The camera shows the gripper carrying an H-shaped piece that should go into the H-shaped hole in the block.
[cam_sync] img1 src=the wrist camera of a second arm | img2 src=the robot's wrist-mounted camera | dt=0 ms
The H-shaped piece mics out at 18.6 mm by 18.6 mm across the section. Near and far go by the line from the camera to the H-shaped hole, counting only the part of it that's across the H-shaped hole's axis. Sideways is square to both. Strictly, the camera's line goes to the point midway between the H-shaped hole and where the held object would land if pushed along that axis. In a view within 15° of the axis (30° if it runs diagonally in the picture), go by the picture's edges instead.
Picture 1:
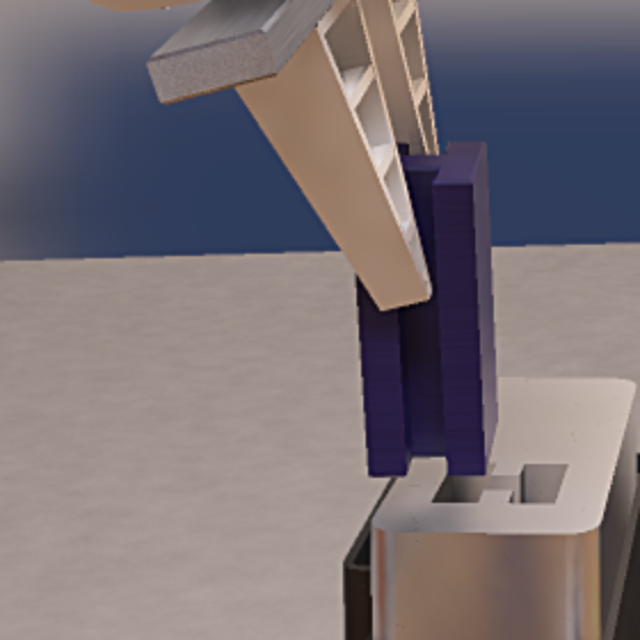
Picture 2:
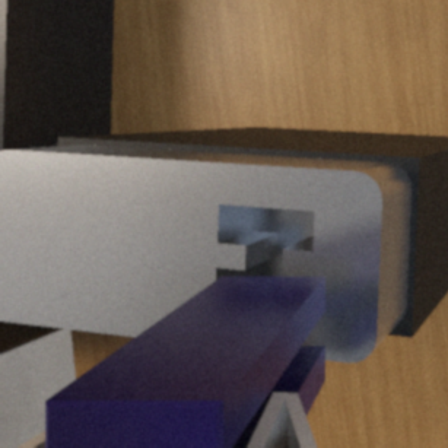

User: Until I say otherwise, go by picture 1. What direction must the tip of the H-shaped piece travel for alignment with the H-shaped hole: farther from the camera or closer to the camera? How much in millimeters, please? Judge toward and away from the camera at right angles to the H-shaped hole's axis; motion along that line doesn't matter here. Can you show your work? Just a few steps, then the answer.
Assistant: Picture 1: tip at (435, 449), H-shaped hole at (502, 482)
Picture 2: tip at (274, 327), H-shaped hole at (263, 259)
Let g be the gap along the axis, d the offset away from picture 1's camera, and s the offset to the right in picture 1
s ≈ -10.8 mm
In picture 1 it looks 5.6 mm out along the axis: 0.95 g + 0.32 d + 0.01 s = 5.6
In picture 2 it looks 2.7 mm out along the axis: 0.51 g + 0.82 d - 0.26 s = 2.7
Solving: g = 7.7 mm, d = -4.9 mm
Answer: farther, 4.9 mm

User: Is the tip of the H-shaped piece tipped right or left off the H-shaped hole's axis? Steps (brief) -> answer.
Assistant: Tip at (435, 449)
30 mm back along its center line: (426, 278)
If it were straight, that would be at (433, 267)
The difference has a component of 6.1 px left
At about 6.32 px/mm, that's 6.1 / 6.32 = 1.0 mm
Its back end leans asin(1.0 / 30) = 2° that way, so its tip points right
Answer: right

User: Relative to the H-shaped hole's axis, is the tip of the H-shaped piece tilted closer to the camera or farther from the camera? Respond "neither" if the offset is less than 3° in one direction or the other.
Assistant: farther

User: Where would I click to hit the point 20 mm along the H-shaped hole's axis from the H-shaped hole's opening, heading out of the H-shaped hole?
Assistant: (500, 364)

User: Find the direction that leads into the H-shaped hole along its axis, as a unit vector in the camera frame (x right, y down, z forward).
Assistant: [0.00, 1.00, 0.07]

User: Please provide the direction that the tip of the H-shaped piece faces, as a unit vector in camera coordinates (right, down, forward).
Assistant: [0.01, 0.97, 0.26]

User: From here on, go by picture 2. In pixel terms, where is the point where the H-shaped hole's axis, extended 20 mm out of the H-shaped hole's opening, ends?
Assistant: (202, 287)

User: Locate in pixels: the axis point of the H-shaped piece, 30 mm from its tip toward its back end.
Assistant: (207, 404)

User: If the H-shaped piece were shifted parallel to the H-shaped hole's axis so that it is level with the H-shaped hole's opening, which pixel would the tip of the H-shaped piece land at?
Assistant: (293, 314)

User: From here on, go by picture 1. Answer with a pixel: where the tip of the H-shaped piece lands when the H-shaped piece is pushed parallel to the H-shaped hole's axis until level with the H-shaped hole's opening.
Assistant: (436, 495)
